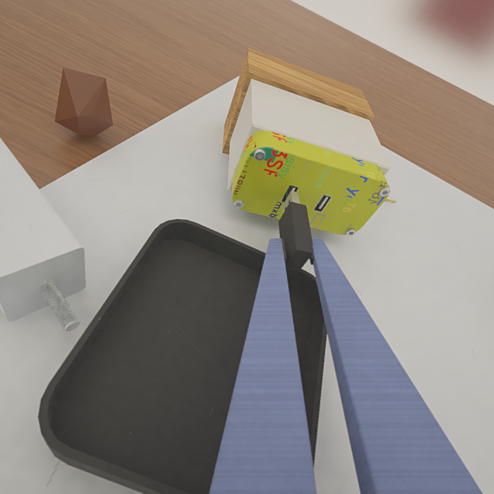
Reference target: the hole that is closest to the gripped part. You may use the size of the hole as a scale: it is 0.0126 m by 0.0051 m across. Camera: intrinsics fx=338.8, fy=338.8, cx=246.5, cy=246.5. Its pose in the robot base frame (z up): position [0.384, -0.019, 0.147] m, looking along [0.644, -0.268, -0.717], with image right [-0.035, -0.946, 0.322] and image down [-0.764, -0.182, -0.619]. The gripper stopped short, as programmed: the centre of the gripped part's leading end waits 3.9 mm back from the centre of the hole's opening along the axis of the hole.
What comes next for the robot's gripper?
It's lined up and straight, so guide it straight in.

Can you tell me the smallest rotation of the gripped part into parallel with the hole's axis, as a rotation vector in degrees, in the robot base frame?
[0, 0, 0]

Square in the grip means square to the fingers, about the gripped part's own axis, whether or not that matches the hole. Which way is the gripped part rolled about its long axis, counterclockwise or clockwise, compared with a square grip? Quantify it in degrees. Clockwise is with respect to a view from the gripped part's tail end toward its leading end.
clockwise, 19°

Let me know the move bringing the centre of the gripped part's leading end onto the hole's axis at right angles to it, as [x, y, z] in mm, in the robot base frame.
[0.0, 0.1, 0.0]

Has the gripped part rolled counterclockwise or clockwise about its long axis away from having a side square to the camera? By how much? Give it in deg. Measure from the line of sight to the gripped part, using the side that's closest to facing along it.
clockwise, 30°

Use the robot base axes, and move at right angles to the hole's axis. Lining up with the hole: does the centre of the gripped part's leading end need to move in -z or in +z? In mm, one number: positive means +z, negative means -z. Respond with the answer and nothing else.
0.0

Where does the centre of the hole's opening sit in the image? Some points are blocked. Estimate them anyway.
[289, 194]

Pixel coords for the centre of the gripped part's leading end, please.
[290, 199]

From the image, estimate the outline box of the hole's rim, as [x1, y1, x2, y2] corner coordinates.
[281, 185, 298, 203]

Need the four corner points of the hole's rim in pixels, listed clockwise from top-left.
[290, 185], [298, 187], [289, 203], [281, 201]

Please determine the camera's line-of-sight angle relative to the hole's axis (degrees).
41°

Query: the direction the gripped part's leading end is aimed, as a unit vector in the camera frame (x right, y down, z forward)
[0.00, -0.76, 0.65]

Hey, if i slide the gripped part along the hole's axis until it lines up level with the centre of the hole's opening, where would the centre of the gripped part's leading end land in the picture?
[289, 194]

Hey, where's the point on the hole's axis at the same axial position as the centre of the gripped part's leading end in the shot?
[290, 199]

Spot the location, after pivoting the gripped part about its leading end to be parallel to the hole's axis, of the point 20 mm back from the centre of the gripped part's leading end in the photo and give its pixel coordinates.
[293, 224]
